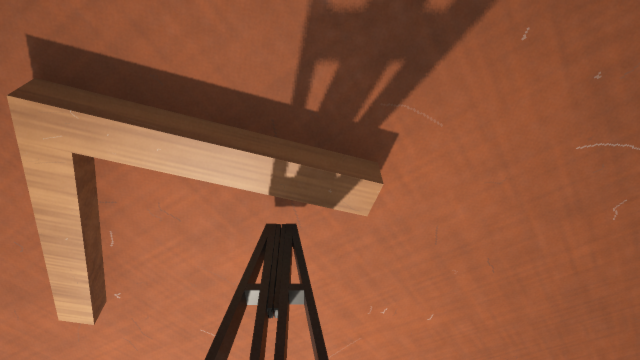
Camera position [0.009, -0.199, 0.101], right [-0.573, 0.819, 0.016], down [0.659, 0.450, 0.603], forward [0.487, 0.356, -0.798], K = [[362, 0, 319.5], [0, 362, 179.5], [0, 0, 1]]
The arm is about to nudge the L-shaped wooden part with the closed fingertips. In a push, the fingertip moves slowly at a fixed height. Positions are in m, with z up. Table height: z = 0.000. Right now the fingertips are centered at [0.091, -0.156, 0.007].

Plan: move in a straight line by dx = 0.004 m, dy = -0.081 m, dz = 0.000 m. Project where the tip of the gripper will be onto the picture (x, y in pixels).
[31, 123]

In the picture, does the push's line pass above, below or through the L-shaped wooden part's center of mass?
Above it

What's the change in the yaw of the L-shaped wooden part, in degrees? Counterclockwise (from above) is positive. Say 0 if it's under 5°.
11
